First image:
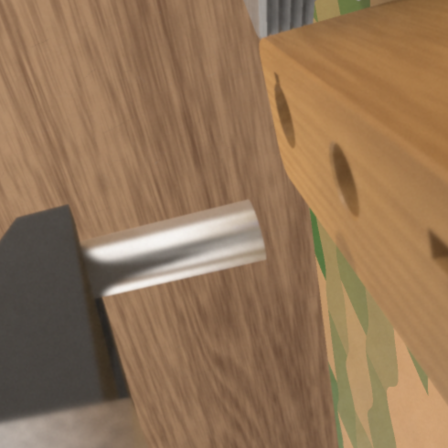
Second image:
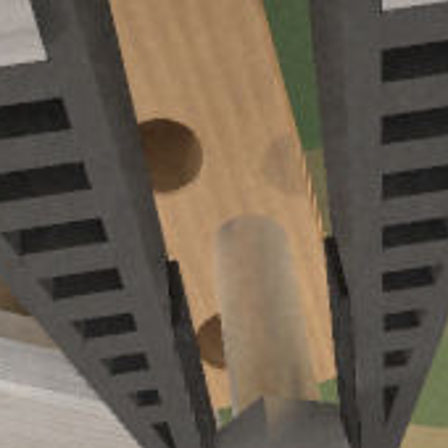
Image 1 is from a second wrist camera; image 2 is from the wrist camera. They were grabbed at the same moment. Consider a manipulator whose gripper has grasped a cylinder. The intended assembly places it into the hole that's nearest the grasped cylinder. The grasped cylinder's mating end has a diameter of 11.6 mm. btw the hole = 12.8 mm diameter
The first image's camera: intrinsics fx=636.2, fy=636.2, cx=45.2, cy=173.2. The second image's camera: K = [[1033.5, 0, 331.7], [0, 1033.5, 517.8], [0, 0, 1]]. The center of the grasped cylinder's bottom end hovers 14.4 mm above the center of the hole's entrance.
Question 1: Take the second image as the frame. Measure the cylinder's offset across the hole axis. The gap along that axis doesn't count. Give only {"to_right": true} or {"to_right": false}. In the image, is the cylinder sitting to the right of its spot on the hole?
{"to_right": true}
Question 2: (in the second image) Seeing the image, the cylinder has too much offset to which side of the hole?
The right
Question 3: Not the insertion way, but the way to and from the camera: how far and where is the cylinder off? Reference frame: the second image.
6.9 mm too far from the camera
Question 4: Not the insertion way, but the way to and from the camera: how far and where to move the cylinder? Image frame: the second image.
6.9 mm closer to the camera
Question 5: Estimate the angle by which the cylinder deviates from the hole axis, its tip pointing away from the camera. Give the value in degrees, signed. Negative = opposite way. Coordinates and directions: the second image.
1
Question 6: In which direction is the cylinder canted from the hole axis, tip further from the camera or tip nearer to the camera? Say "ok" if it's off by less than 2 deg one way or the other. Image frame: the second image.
ok
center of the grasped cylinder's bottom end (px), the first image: [256, 229]
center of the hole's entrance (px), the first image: [343, 180]
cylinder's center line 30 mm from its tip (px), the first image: [103, 265]
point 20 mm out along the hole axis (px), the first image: [222, 209]
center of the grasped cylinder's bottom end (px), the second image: [250, 246]
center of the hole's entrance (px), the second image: [161, 158]
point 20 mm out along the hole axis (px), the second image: [169, 241]
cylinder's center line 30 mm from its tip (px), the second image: [273, 386]
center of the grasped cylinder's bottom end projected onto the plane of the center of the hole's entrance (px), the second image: [240, 188]
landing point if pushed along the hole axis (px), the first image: [335, 211]
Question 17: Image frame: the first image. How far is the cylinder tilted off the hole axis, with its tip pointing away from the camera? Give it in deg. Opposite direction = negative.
1
